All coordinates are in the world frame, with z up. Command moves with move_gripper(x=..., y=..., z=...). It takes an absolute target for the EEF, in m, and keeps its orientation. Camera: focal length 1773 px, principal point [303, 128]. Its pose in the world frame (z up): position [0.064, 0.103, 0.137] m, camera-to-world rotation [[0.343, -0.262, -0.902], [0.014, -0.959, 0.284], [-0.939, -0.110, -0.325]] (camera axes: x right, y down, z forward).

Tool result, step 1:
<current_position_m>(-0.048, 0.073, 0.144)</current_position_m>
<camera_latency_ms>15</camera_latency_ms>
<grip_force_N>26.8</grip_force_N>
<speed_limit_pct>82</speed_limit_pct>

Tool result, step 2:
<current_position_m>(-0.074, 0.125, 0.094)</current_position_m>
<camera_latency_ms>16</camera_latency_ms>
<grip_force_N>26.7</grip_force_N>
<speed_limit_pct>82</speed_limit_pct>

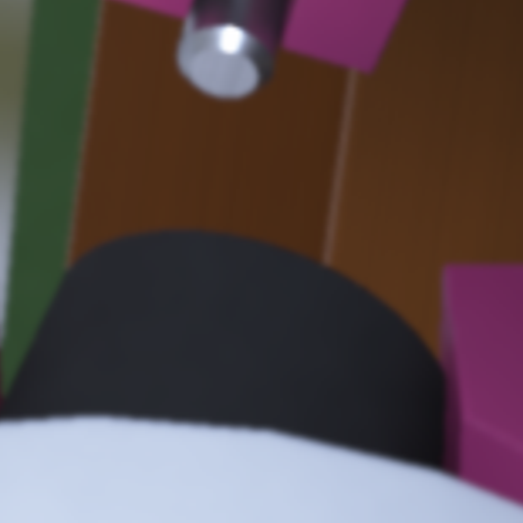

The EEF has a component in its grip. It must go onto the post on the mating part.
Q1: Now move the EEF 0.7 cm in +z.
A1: move_gripper(x=-0.074, y=0.125, z=0.101)
